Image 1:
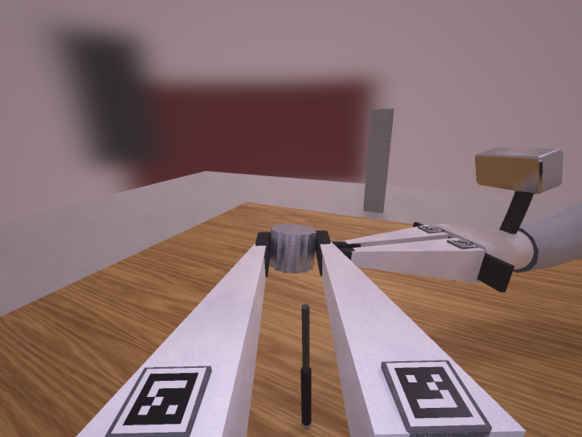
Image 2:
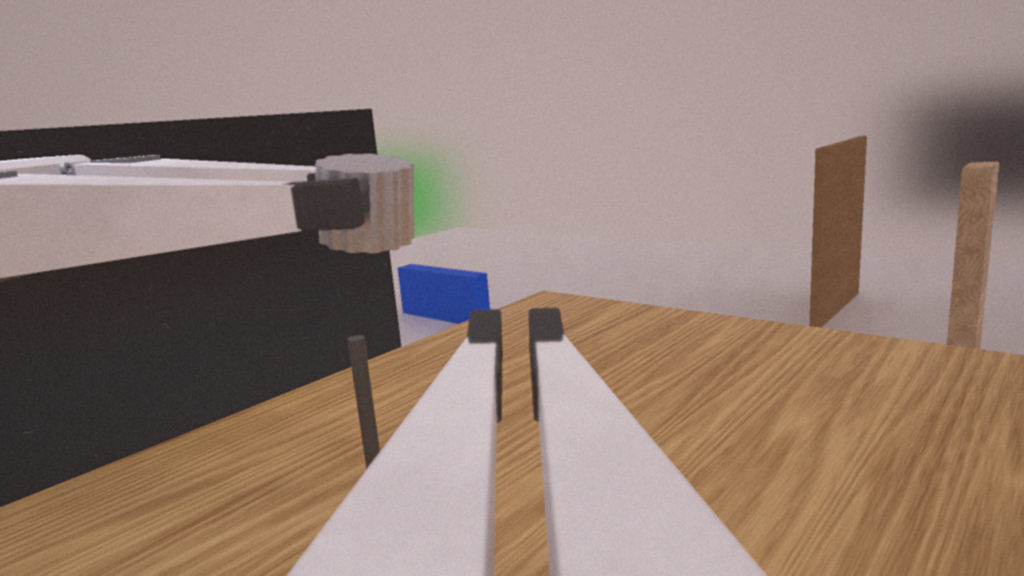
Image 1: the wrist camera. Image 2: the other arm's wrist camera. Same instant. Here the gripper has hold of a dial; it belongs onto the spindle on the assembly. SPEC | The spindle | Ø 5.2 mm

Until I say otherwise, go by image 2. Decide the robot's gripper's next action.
Swing the dial's tail end 5° to the left and 8° away from the viewer, pivoting on its bottom. Shift the dial 7.5 mm to the left and 5.7 mm toward the viewer. Then slide it straight on.
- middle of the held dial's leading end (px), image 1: (291, 264)
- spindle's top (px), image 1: (305, 306)
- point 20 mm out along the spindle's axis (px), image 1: (305, 280)
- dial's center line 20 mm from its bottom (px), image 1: (293, 234)
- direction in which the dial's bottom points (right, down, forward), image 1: [-0.06, 0.97, 0.22]
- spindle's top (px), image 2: (355, 338)
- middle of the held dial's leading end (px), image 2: (367, 238)
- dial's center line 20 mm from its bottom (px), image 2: (365, 174)
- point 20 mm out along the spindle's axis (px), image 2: (346, 275)
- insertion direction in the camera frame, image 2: [0.08, 0.97, 0.25]
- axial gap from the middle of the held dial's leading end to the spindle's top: 29.4 mm
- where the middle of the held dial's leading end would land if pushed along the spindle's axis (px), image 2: (379, 329)
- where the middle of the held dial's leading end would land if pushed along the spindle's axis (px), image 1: (292, 302)
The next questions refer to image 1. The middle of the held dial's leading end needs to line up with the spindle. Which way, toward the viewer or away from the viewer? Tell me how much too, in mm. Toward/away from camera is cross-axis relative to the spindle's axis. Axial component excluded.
toward, 4.0 mm
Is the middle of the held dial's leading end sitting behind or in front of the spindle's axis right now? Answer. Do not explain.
behind
